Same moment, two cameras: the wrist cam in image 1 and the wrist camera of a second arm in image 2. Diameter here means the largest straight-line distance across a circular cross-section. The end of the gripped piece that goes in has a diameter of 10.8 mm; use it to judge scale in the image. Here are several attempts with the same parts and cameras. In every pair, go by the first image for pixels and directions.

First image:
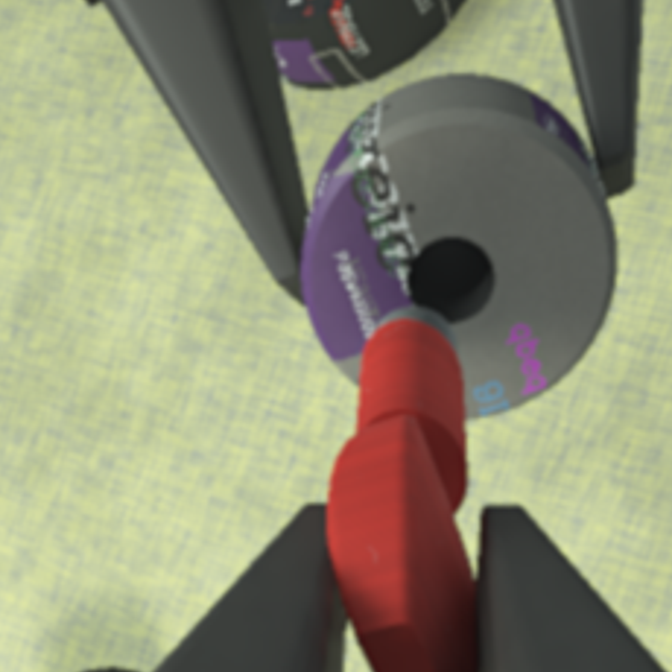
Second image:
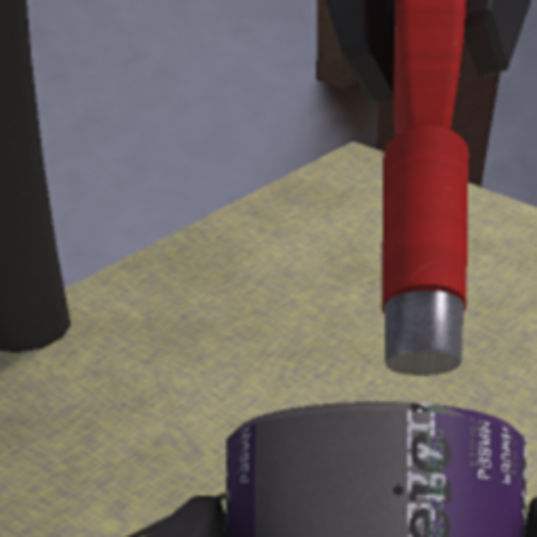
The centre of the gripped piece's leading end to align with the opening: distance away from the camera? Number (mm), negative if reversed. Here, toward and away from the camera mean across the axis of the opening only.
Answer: -3.7
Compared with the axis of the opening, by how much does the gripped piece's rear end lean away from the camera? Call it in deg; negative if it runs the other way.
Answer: +0.7
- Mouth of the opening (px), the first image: (450, 281)

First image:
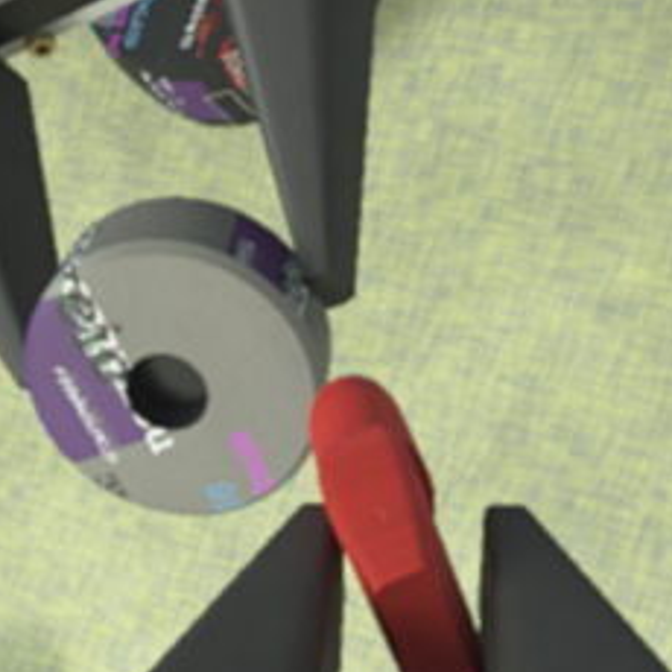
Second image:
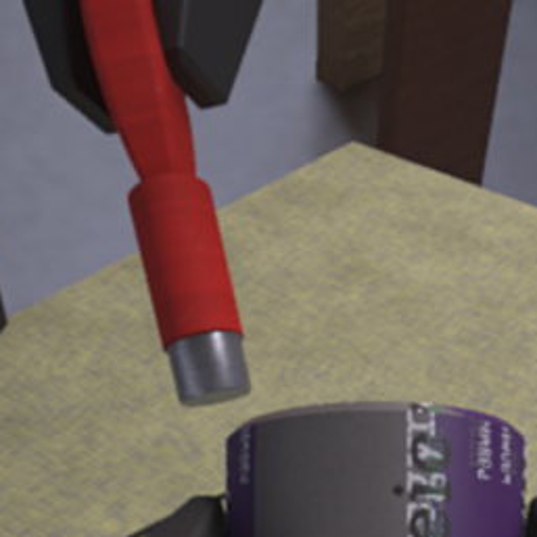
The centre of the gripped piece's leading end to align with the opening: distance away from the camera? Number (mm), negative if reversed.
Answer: +7.7
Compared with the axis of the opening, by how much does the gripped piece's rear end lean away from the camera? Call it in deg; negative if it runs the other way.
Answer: -13.6
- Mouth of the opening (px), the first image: (166, 393)
